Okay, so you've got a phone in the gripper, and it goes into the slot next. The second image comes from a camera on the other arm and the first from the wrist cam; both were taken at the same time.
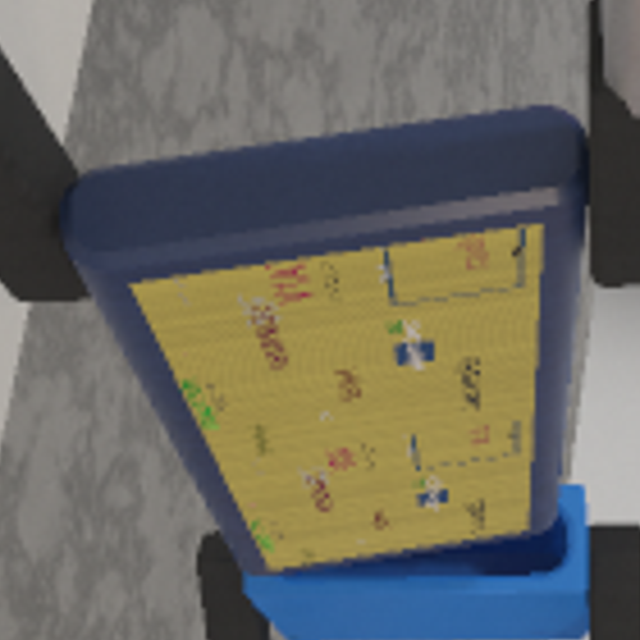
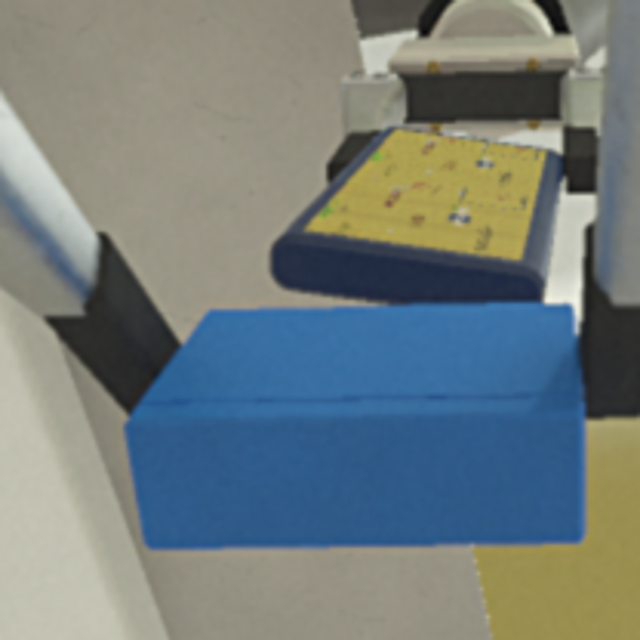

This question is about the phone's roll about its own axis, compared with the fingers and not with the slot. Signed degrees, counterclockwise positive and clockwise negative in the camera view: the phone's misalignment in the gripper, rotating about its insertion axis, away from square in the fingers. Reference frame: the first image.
9°
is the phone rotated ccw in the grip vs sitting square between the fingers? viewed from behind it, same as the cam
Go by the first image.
yes
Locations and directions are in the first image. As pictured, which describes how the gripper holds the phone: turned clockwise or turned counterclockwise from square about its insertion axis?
It's held turned counterclockwise from square.
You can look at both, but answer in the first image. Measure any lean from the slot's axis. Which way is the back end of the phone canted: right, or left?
It's canted right.
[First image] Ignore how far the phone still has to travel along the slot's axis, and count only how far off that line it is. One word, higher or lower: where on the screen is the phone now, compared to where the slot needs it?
lower
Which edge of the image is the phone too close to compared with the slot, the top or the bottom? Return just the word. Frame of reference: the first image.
bottom
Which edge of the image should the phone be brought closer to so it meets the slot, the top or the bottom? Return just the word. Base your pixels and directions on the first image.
top
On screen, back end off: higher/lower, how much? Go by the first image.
Higher, 2°
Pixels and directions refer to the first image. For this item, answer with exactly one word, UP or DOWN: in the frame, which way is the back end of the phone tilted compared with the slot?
UP
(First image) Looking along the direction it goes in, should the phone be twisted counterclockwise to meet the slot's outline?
No.
